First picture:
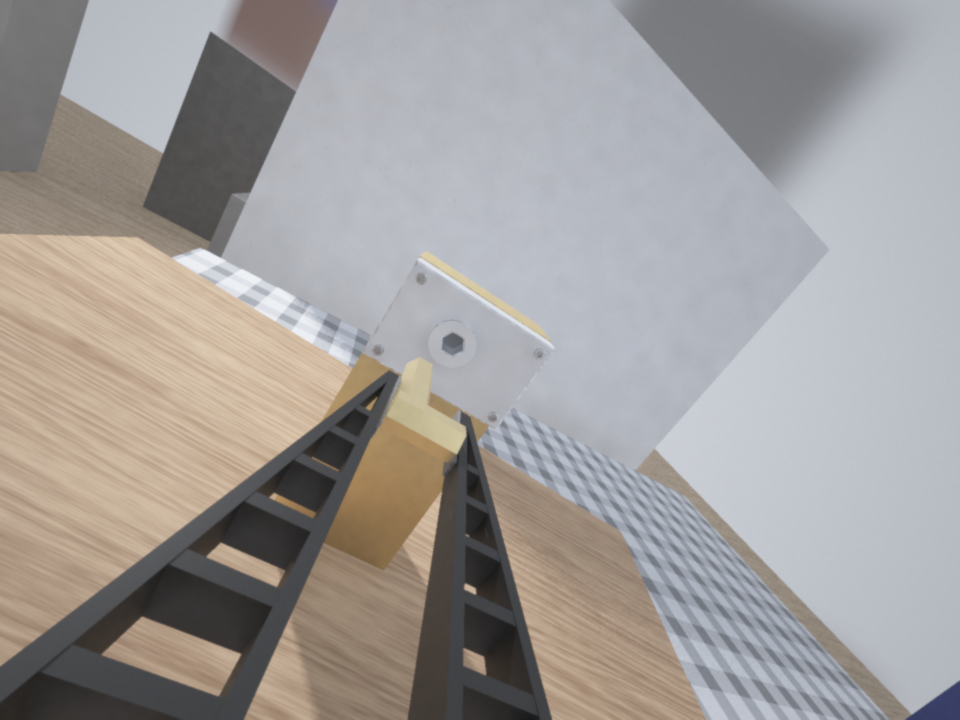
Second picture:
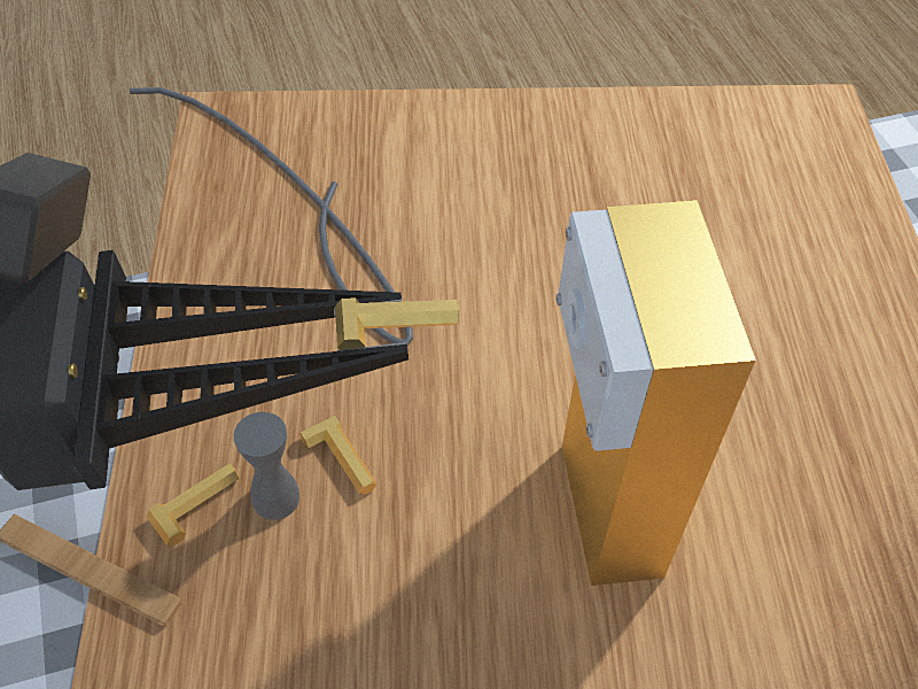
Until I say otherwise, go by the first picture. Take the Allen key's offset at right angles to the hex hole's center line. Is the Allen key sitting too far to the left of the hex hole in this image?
Yes
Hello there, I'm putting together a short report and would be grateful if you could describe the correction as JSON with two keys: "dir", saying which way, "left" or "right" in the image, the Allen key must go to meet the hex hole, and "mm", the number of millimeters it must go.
{"dir": "right", "mm": 10.3}
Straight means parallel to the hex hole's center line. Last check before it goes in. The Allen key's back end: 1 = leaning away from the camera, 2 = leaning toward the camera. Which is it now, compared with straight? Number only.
2
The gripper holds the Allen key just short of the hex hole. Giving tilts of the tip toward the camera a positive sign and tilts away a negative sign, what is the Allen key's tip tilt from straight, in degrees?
-4°
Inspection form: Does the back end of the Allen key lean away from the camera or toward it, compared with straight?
The back end leans 4° toward the camera.
